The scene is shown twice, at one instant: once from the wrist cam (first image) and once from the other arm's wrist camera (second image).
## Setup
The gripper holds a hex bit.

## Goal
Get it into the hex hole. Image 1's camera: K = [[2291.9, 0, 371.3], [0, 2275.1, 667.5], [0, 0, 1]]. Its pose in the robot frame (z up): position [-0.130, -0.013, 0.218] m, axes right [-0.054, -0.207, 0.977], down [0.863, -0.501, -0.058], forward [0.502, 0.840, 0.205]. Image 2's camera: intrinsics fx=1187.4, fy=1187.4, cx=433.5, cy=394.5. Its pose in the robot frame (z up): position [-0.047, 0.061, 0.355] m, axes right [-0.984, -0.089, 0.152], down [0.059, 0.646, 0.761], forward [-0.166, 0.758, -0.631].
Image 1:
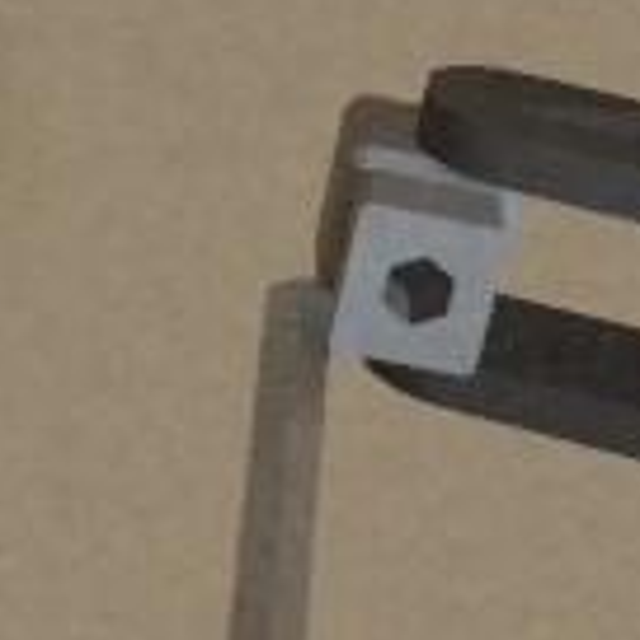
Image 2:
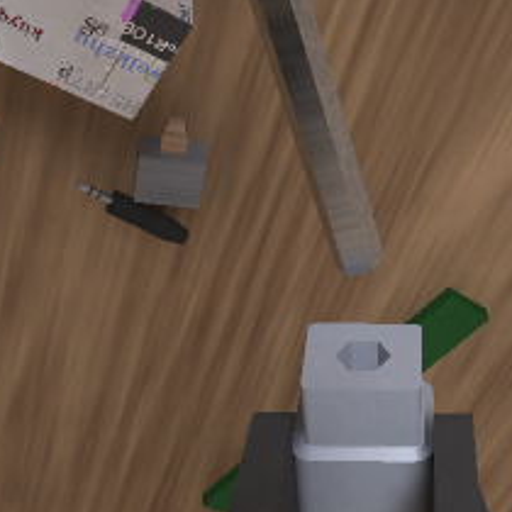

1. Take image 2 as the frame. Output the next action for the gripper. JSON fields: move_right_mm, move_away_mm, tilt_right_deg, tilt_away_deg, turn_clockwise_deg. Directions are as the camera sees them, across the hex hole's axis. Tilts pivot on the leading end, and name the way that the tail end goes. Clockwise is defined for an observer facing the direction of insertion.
{"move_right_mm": -0.1, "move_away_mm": -10.1, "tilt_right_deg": 13, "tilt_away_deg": 0, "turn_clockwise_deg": 1}
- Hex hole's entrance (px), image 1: (418, 291)
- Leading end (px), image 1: (298, 303)
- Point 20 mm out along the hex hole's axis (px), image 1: (424, 396)
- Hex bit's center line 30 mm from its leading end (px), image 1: (274, 553)
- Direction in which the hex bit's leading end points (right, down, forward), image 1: [0.04, -0.72, 0.70]
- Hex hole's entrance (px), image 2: (363, 355)
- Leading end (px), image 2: (360, 264)
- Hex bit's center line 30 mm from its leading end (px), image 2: (287, 26)
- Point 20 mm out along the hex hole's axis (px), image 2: (358, 203)
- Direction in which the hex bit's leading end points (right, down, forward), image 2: [0.22, 0.76, 0.62]
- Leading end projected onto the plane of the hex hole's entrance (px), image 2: (362, 306)
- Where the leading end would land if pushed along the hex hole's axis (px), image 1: (299, 273)
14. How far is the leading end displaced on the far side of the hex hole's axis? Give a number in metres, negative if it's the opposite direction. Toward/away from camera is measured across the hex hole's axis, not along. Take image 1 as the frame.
-0.0017
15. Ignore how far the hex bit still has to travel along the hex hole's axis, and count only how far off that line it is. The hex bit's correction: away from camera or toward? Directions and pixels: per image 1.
Away from the camera.
